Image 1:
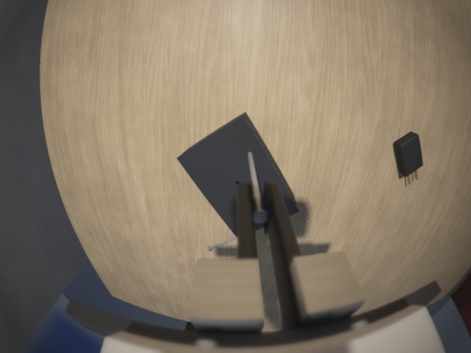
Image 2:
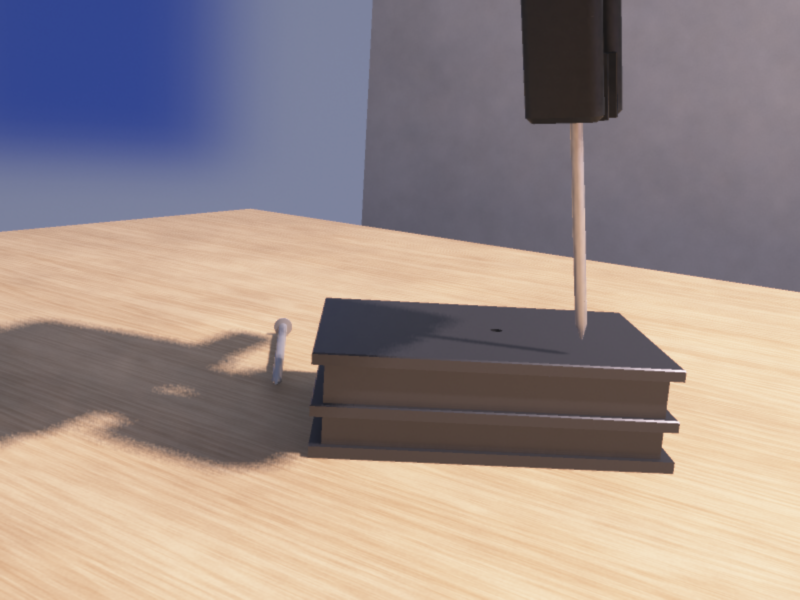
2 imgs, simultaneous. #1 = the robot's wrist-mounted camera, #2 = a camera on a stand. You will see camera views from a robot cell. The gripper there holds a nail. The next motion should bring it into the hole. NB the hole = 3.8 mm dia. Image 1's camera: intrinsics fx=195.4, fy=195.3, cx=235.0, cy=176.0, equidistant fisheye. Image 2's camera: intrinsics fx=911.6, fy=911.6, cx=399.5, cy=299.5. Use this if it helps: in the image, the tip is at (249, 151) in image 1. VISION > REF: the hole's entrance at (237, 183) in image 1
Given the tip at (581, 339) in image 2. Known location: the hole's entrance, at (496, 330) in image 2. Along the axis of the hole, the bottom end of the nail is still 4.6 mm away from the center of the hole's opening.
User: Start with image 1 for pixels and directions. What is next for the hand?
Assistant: Swing the nail's rear end 8° left and 4° closer to the camera, pivoting on its tip. Shift the nail 4.0 mm left and 31.8 mm farther from the camera. Then guide it straight in.
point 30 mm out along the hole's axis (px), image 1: (233, 201)
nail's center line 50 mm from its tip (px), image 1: (255, 185)
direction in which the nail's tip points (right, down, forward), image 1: [0.00, -0.49, 0.87]
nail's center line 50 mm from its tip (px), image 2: (577, 162)
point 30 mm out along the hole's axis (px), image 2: (504, 233)
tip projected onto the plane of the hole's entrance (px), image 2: (579, 355)
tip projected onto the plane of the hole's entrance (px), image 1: (249, 150)
